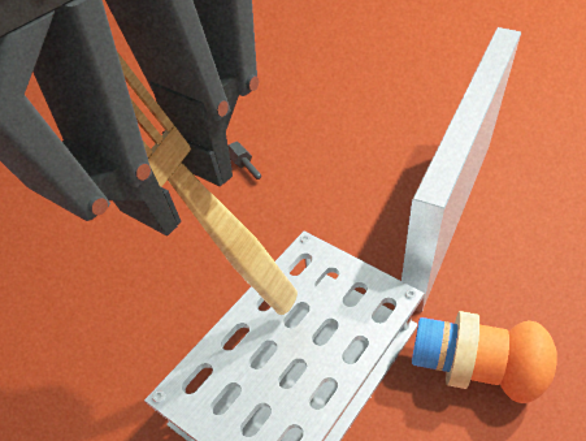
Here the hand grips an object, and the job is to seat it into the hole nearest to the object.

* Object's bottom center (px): (289, 304)
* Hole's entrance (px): (296, 314)
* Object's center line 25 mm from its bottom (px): (271, 284)
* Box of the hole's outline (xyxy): [283, 301, 310, 328]
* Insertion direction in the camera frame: [0.02, 0.56, 0.83]
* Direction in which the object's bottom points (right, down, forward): [0.24, 0.42, 0.88]
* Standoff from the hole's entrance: 10.8 mm
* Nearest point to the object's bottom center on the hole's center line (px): (294, 304)
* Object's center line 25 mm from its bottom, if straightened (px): (283, 276)
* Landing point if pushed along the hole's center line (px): (291, 315)

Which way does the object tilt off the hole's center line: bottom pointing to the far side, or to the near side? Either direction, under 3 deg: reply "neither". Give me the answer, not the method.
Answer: Far side

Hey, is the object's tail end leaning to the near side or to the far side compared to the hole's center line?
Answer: Near side

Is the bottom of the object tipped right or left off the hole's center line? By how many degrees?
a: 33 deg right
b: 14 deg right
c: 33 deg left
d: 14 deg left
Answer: b

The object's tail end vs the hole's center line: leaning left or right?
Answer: Left

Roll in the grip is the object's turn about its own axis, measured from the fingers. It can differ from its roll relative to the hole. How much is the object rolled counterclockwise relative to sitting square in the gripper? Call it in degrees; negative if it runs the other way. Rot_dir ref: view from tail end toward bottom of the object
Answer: -1

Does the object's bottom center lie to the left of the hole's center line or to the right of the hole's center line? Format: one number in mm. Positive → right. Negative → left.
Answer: -2.7

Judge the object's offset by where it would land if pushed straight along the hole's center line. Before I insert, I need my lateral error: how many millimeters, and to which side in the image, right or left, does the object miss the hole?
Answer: 2.7 mm, left
